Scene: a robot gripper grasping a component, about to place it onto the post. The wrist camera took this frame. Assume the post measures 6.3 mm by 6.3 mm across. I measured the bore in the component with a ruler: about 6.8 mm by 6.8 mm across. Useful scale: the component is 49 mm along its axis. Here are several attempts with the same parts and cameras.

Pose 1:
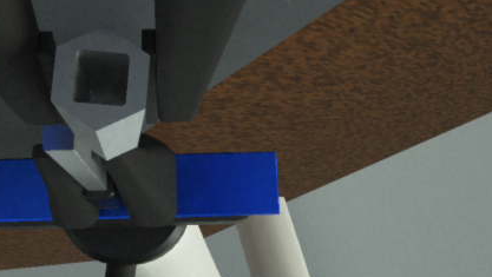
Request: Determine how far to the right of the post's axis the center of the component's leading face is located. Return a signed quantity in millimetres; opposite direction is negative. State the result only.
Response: 11
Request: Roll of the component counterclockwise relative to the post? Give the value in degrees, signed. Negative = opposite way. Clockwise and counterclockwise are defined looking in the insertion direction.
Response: -5.9
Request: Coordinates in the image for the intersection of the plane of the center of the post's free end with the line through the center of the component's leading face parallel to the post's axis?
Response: [110, 128]
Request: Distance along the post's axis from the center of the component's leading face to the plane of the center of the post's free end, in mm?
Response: 1 mm

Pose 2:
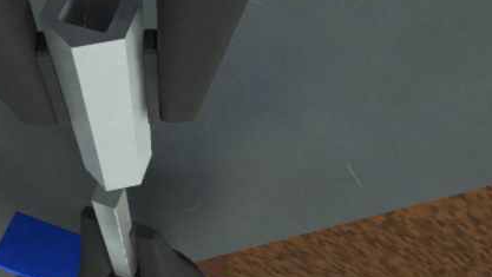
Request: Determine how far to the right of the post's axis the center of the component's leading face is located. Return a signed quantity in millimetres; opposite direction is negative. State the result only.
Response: 4
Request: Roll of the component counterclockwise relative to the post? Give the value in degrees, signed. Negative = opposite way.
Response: 3.1
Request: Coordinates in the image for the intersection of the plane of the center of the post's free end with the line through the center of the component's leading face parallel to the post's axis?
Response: [125, 201]
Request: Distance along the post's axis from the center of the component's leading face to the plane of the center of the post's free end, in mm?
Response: 23 mm

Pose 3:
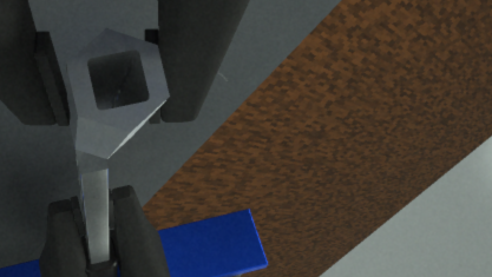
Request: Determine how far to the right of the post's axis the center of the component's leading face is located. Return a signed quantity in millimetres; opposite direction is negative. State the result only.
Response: 2
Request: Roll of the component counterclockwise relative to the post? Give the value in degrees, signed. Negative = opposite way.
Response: 1.2
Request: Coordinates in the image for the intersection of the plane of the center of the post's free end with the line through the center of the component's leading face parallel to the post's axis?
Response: [101, 156]
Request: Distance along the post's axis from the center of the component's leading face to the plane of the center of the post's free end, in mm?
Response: 14 mm

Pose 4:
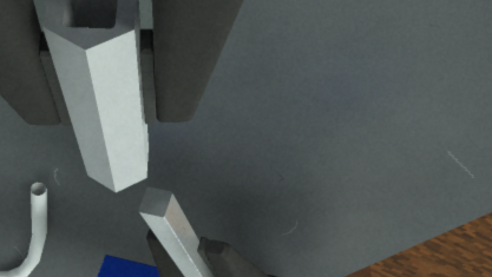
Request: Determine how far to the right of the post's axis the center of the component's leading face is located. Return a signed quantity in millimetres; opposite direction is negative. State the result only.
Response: -3
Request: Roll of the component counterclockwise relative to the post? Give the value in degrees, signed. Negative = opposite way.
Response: 15.5
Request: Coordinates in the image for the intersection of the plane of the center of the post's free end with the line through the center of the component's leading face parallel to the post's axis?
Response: [142, 197]
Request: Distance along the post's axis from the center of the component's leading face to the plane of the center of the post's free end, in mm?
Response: 17 mm
